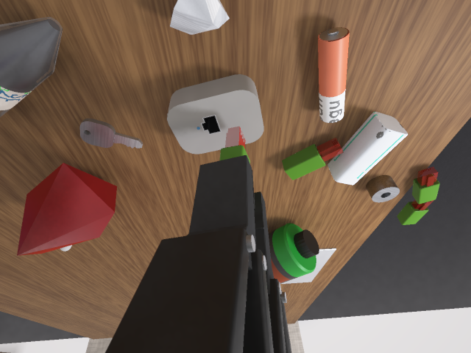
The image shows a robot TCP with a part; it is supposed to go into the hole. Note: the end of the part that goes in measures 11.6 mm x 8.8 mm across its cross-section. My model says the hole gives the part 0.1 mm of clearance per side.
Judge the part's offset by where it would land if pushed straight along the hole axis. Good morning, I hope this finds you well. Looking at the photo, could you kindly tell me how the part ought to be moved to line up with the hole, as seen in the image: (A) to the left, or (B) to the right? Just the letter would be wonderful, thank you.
A
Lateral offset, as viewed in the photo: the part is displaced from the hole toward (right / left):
Right
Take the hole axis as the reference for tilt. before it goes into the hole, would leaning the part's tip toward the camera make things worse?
yes
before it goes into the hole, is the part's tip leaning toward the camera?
yes
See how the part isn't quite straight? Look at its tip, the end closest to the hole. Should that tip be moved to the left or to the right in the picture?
Left
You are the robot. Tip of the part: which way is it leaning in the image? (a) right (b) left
a
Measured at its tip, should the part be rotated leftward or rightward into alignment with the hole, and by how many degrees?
Leftward, 6°
